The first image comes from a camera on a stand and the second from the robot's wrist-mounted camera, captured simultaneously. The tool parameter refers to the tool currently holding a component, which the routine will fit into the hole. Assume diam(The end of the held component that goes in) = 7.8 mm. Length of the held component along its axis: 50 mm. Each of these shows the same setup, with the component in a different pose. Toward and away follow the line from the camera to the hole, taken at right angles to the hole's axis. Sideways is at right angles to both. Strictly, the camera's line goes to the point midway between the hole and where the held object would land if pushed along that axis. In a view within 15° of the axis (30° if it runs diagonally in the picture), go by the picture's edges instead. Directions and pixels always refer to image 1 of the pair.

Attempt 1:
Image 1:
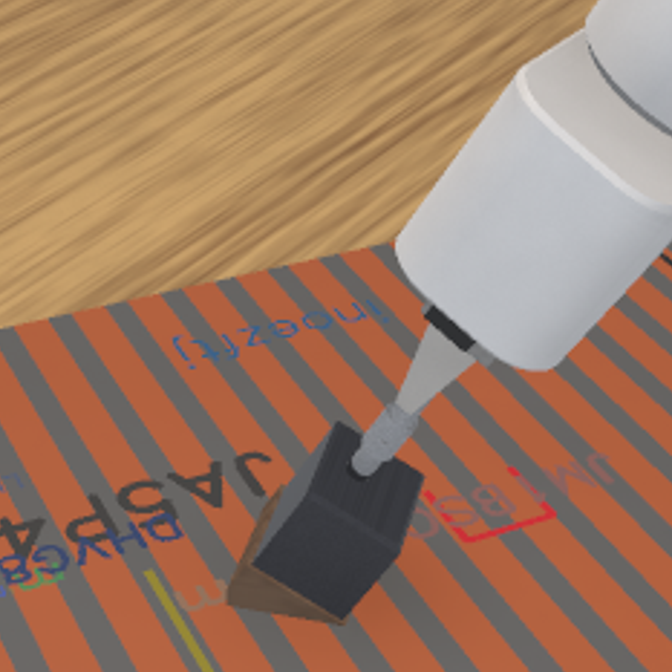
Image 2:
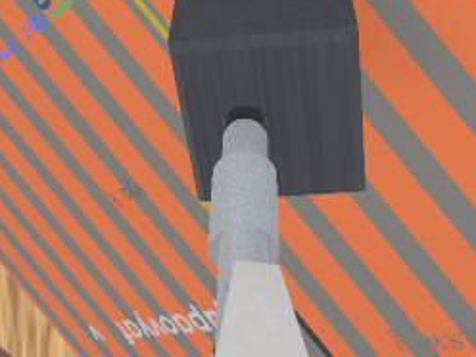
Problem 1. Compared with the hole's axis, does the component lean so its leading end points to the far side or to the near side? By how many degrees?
0.0 degrees
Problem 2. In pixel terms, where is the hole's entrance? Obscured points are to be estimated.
[357, 471]
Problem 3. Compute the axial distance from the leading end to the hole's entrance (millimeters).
2 mm

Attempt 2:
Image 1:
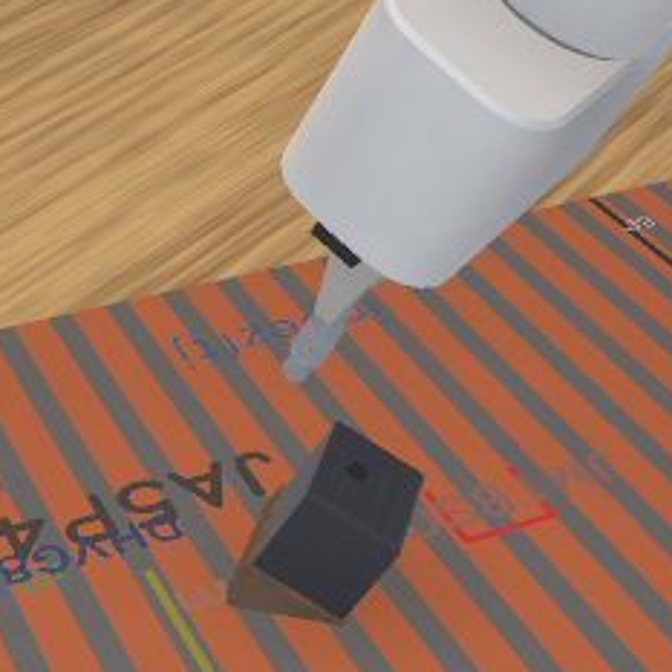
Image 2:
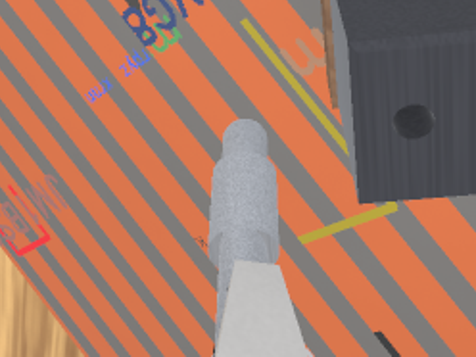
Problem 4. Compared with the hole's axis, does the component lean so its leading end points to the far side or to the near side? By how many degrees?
Far side, 6.2 degrees
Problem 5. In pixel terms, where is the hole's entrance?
[357, 471]
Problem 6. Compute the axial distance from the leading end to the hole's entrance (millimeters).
11 mm

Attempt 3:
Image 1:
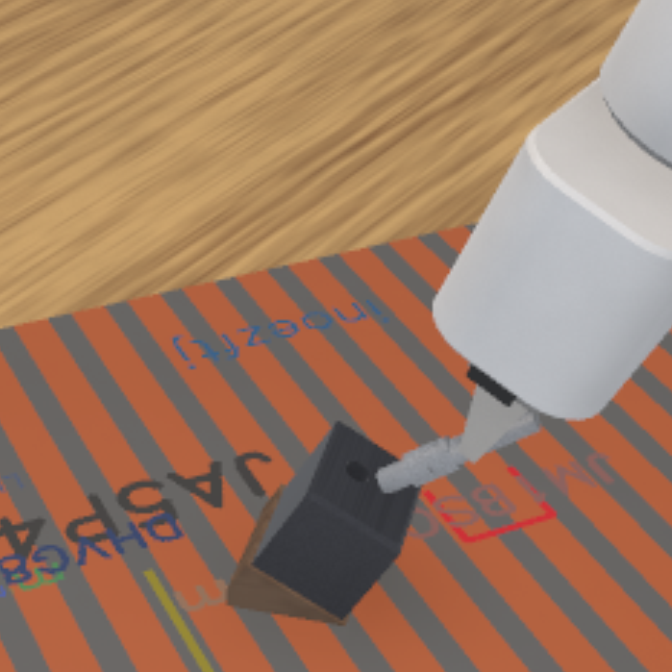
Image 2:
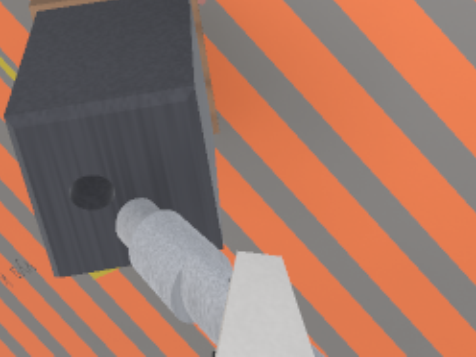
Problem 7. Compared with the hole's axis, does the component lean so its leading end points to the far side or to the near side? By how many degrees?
Near side, 20.3 degrees
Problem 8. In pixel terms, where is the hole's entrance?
[357, 471]
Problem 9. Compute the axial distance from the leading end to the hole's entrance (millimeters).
4 mm

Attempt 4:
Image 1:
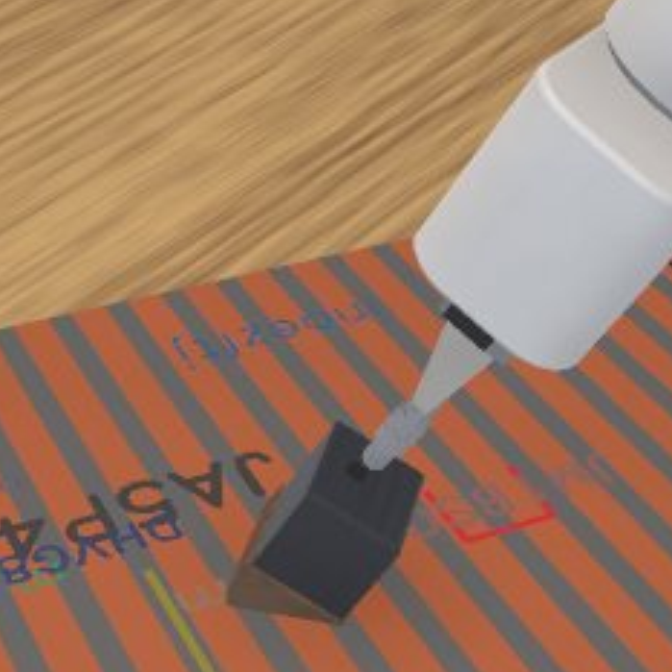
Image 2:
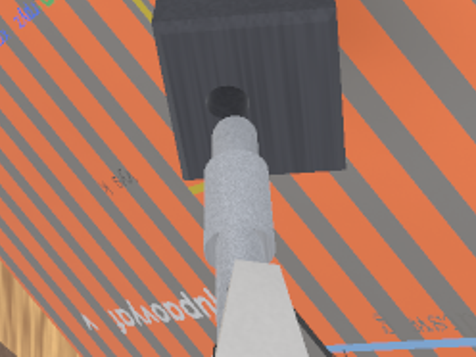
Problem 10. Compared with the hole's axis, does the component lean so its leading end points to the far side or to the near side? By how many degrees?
Far side, 0.8 degrees
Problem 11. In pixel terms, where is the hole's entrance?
[357, 471]
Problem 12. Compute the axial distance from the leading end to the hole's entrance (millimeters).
6 mm

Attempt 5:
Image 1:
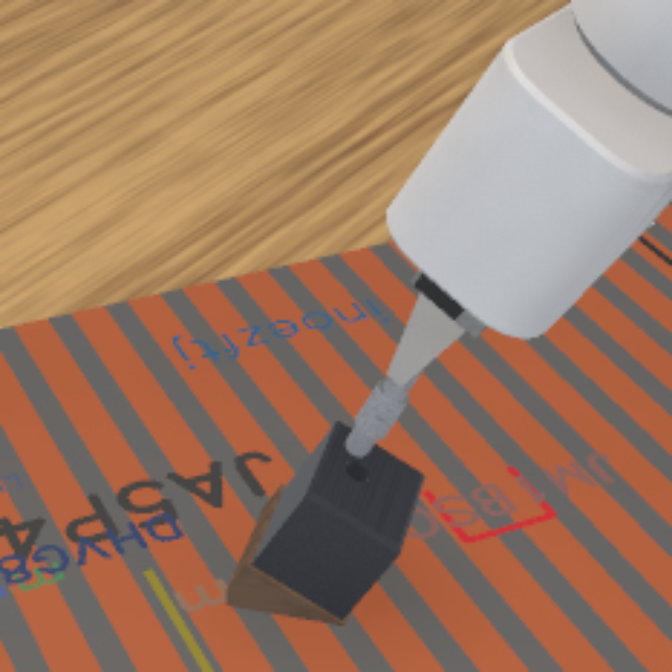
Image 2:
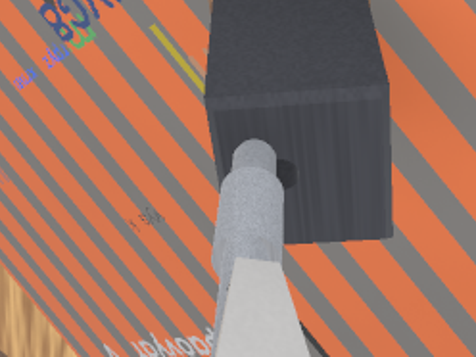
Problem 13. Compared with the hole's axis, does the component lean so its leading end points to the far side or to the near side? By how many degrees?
Near side, 6.7 degrees
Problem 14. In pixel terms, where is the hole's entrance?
[357, 471]
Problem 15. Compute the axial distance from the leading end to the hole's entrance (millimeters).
1 mm
